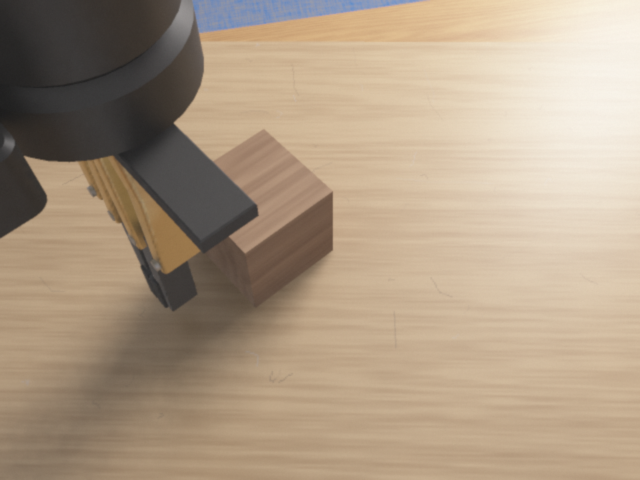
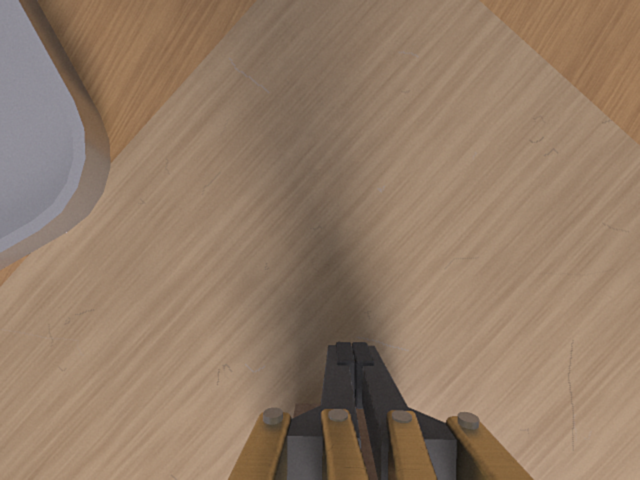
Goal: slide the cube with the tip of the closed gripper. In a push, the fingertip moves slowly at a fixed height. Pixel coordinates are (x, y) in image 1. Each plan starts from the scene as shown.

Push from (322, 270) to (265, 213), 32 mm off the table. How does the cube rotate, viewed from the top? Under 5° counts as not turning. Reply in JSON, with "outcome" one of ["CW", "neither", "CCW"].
{"outcome": "neither"}

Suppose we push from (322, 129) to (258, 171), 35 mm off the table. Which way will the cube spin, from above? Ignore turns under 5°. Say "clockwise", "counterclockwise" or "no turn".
counterclockwise

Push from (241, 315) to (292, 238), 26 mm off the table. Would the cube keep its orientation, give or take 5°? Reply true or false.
false
